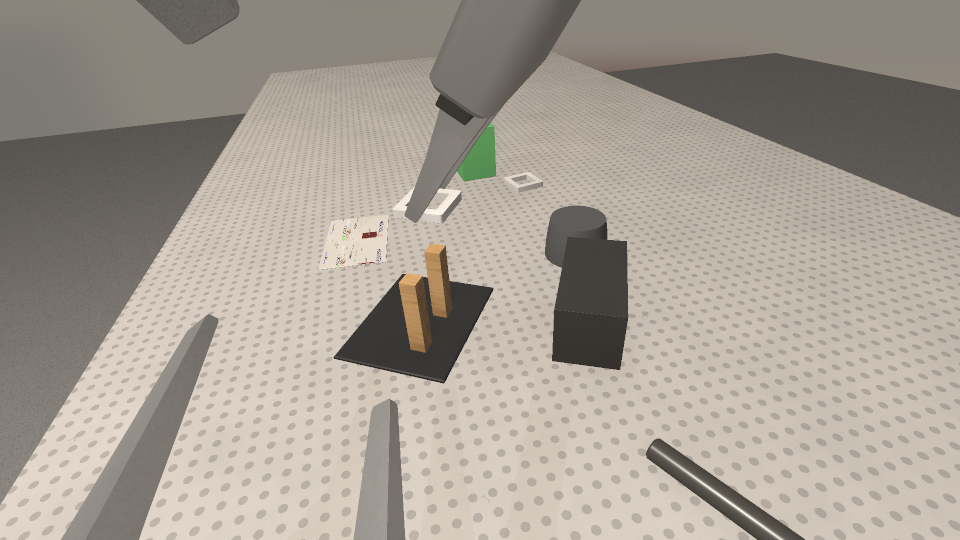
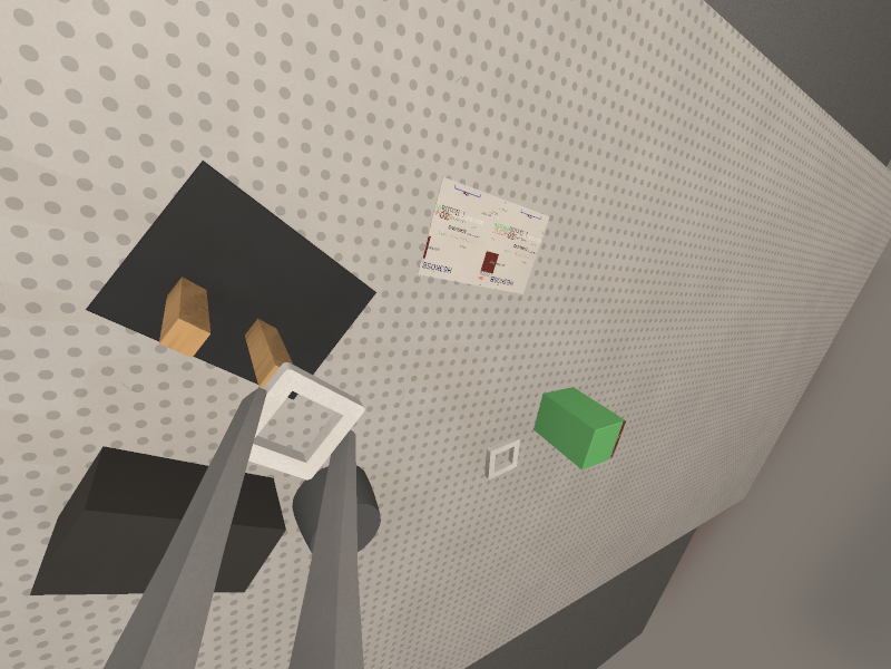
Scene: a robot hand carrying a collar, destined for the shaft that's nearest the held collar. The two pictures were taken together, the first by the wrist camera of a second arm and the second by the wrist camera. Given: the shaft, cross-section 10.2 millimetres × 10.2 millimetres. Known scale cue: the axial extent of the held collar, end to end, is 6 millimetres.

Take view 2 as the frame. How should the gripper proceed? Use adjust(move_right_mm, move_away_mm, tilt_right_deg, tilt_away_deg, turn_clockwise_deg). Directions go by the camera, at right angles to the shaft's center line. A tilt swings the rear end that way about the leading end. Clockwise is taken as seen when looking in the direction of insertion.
adjust(-1.0, 0.3, 1, 2, -1)

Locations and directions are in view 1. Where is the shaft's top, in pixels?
(435, 248)

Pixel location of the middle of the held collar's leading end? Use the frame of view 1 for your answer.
(428, 208)

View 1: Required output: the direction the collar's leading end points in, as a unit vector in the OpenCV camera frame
[0.06, 0.81, 0.58]

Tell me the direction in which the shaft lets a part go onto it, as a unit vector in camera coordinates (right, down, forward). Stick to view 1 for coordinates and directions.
[0.05, 0.83, 0.55]

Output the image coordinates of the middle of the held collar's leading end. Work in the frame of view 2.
(296, 419)

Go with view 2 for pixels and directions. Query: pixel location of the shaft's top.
(279, 381)

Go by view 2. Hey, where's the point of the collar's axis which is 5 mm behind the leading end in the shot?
(299, 427)

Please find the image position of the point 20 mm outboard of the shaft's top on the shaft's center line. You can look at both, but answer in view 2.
(289, 409)

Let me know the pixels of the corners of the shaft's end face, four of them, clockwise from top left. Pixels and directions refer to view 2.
(275, 365), (298, 376), (282, 397), (258, 386)

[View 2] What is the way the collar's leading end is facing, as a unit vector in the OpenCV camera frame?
[-0.49, -0.36, 0.80]

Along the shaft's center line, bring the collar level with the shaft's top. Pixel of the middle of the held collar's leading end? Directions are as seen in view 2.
(281, 379)

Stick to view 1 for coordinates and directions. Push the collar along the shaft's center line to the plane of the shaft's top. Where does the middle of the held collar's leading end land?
(433, 248)
